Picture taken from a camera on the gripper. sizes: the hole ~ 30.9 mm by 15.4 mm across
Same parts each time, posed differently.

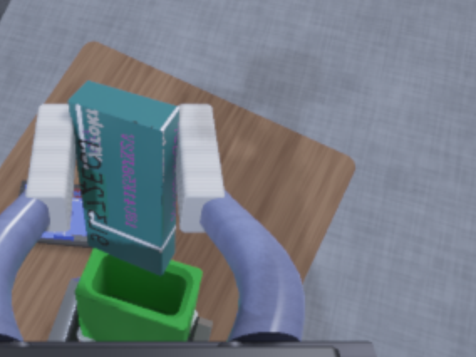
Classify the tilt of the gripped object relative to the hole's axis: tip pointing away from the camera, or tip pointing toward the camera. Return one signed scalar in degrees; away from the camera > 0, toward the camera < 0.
-6

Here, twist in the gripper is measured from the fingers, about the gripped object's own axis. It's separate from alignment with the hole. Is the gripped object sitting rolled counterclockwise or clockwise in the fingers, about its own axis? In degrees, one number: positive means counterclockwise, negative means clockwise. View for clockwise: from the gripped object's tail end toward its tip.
-28

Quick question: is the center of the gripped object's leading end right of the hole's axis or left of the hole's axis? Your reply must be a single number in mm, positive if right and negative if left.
-2.8

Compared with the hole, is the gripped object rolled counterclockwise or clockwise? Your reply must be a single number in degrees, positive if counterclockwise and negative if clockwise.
-9

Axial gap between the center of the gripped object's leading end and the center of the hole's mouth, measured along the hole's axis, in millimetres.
24.1 mm

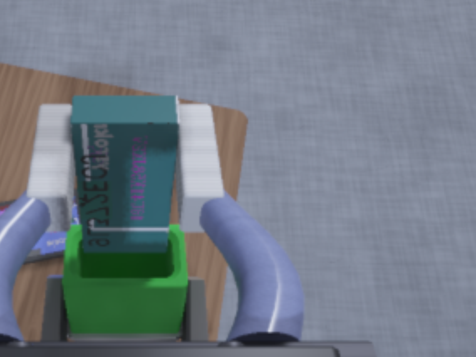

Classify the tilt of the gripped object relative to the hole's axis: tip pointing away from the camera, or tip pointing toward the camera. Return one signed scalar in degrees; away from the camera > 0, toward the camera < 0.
0

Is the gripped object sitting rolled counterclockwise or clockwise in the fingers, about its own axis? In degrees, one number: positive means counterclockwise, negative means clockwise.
0

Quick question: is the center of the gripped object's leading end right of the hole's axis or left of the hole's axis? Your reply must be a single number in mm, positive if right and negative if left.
0.0

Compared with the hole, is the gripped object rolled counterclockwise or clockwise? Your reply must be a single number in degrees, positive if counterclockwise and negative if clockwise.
0

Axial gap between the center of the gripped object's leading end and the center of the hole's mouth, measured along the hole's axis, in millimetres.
8.3 mm
